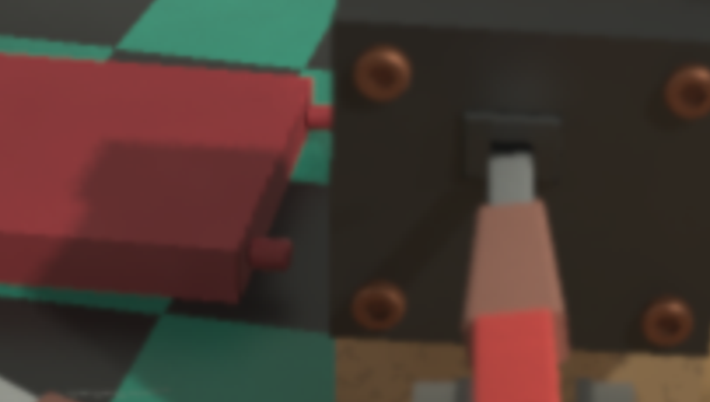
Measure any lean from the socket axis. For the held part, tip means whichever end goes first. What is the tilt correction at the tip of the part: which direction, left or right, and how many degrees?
Right, 4°
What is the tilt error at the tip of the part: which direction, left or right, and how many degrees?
Left, 4°
